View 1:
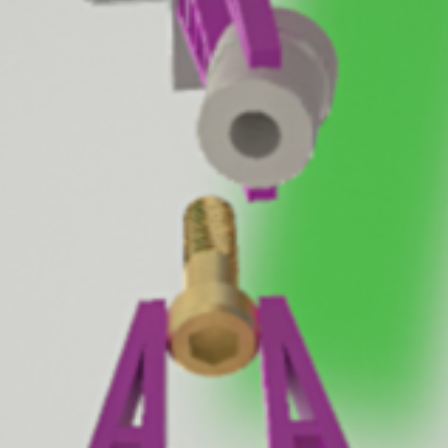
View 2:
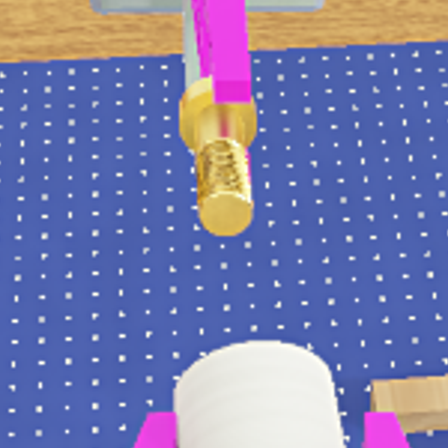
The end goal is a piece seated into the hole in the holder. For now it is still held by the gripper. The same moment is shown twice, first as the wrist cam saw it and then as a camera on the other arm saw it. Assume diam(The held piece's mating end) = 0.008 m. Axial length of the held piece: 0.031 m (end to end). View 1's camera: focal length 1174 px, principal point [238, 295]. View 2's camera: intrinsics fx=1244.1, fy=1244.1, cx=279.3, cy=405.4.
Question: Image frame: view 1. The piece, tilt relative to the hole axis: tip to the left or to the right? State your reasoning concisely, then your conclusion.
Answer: Tip at [209, 216]
30 mm back along its center line: [213, 342]
If it were straight, that would be at [169, 331]
The difference has a component of 45.1 px to the right
At about 7.74 px/mm, that's 45.1 / 7.74 = 5.8 mm
Its tail end leans asin(5.8 / 30) = 11° that way, so its tip points to the left
Final answer: Left

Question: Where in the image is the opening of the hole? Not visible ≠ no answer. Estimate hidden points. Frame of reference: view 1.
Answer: [254, 135]

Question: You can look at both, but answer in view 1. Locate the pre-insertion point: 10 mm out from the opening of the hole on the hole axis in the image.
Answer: [246, 161]

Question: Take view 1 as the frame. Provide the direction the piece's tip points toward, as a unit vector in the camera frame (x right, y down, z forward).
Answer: [-0.04, -0.60, 0.80]

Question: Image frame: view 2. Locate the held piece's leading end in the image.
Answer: [225, 215]

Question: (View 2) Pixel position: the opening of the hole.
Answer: [253, 390]

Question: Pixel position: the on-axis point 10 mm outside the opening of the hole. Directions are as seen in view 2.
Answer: [244, 332]

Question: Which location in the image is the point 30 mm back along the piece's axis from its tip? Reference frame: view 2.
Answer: [217, 110]

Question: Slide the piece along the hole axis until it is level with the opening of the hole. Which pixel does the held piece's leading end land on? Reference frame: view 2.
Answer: [248, 377]

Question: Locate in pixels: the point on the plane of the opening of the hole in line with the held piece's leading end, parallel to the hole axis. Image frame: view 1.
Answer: [238, 130]

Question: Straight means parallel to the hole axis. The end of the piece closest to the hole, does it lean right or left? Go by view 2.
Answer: It leans left.
